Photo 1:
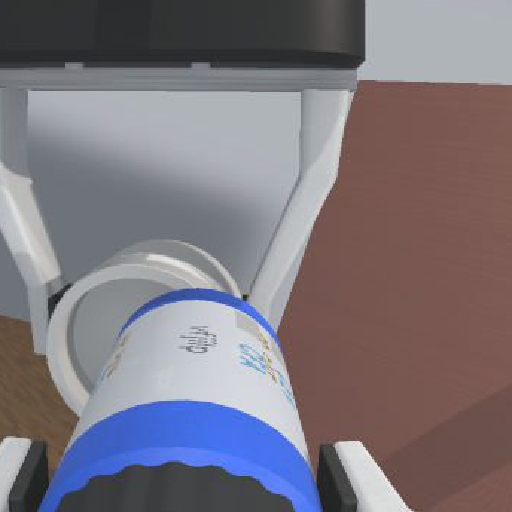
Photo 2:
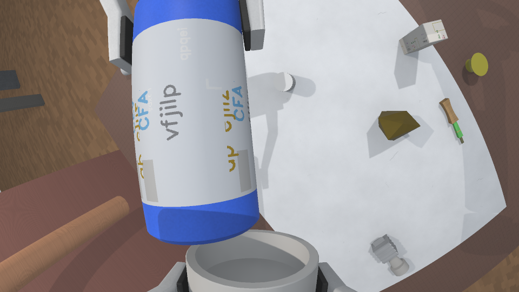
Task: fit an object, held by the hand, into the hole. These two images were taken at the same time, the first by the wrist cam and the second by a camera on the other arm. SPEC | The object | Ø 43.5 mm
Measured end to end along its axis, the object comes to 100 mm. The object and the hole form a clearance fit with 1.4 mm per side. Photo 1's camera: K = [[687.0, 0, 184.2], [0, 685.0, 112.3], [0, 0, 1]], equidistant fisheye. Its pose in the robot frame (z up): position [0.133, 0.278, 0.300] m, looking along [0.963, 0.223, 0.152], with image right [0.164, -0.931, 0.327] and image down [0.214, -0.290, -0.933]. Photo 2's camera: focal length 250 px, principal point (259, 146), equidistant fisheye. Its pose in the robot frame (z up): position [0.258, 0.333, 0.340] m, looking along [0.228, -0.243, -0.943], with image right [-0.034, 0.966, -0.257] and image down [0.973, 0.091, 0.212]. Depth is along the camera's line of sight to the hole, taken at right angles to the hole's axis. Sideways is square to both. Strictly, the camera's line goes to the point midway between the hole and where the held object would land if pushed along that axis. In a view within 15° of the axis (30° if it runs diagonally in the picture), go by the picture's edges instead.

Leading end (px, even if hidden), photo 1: (197, 366)
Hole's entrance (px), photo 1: (136, 357)
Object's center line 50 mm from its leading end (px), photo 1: (189, 460)
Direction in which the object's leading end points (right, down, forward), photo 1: [0.05, 0.00, 1.00]
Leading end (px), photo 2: (203, 225)
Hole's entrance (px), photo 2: (252, 252)
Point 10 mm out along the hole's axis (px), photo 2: (252, 230)
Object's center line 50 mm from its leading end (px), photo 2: (189, 94)
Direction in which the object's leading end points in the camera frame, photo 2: [0.10, 1.00, 0.02]
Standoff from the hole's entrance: 12.8 mm
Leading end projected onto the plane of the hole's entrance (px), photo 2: (205, 254)
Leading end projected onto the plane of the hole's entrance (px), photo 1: (203, 351)
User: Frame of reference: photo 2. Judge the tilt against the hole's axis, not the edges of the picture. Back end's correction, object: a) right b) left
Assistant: a
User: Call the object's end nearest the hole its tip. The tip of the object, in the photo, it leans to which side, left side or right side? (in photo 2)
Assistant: right
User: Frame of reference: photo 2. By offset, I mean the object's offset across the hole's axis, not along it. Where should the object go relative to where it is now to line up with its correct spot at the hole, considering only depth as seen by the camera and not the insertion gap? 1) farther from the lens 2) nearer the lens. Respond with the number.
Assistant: 1
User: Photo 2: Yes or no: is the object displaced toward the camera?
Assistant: Yes
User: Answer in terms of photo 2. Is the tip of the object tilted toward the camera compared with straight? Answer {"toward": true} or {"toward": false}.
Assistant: {"toward": true}
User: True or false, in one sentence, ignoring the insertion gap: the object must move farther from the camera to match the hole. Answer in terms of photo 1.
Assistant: True, it must move farther from the camera.
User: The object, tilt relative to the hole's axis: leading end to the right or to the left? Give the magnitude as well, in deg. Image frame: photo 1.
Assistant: Left, 6°
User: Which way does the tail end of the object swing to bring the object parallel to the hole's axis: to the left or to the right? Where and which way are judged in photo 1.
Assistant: Left
